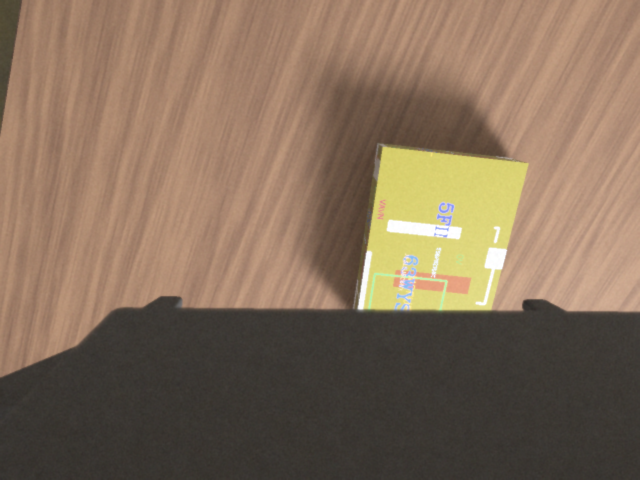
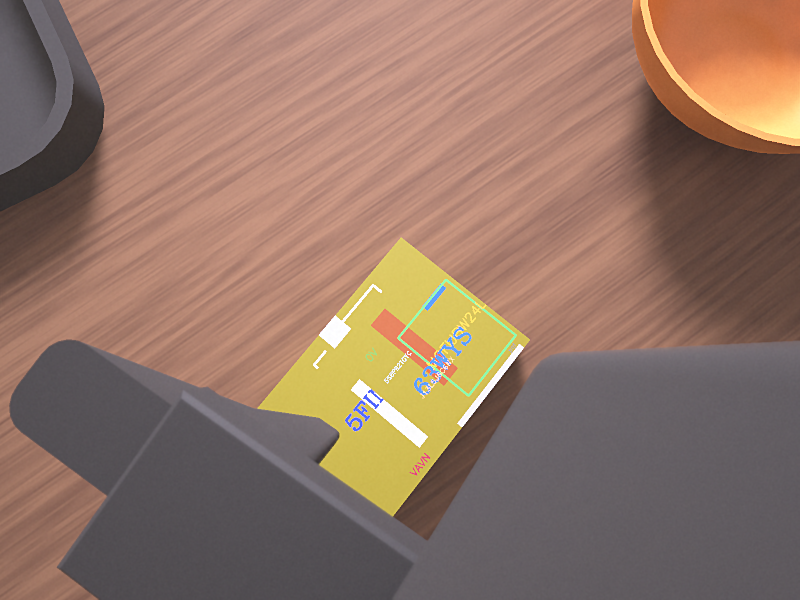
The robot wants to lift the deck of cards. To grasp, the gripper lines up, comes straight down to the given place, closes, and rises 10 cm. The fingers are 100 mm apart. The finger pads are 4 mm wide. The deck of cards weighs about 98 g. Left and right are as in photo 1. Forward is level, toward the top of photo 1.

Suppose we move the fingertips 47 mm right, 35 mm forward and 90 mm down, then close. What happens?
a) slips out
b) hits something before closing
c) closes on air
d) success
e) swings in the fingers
a

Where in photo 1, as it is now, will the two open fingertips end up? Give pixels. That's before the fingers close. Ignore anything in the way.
(334, 148) and (547, 150)

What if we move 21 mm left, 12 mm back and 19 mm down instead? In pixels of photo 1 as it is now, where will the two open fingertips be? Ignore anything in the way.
(141, 308) and (431, 311)

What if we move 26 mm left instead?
(93, 301) and (432, 304)

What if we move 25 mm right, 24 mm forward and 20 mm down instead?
(273, 207) and (583, 209)

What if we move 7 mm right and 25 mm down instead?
(224, 269) and (509, 272)
